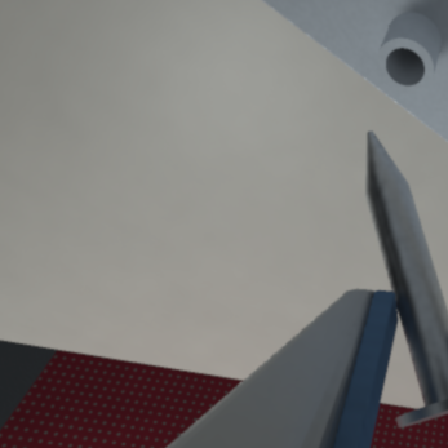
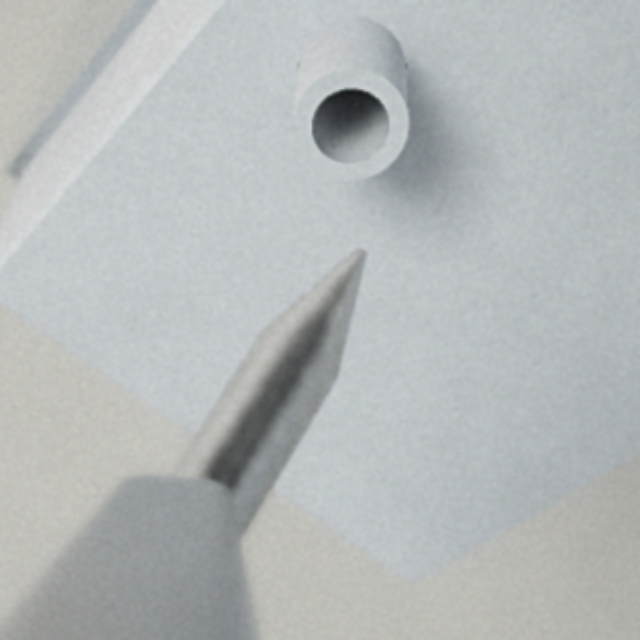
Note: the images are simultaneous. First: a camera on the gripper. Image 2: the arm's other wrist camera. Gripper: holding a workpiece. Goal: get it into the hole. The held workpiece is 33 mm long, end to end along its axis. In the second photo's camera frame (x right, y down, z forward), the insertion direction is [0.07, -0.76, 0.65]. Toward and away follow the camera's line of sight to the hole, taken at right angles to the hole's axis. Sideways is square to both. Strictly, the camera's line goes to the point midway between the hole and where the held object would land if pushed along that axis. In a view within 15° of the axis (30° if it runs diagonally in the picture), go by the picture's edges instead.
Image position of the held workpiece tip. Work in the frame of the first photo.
(370,132)
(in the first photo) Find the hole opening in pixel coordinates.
(405,67)
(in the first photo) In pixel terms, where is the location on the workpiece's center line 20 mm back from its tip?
(416,290)
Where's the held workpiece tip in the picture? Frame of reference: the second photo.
(361,252)
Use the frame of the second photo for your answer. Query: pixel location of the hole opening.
(350,127)
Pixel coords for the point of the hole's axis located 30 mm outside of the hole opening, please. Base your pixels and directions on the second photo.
(344,411)
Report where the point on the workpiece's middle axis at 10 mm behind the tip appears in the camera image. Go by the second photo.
(278,388)
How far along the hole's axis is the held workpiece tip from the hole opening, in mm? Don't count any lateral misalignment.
17.3 mm
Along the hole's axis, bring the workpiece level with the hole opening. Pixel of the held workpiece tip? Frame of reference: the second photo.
(362,111)
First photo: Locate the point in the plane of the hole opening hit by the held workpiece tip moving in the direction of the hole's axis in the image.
(396,61)
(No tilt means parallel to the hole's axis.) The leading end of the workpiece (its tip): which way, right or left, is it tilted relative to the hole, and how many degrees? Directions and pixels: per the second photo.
Right, 27°
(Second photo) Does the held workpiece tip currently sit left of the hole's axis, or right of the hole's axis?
right
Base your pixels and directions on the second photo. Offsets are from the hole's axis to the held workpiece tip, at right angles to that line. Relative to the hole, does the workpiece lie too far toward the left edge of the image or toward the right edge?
It lies too far toward the right edge.
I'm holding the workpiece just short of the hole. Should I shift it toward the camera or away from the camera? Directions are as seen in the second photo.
I should shift it away from the camera.
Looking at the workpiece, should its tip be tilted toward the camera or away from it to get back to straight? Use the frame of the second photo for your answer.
away
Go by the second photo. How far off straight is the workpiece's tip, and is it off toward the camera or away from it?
22°, toward the camera
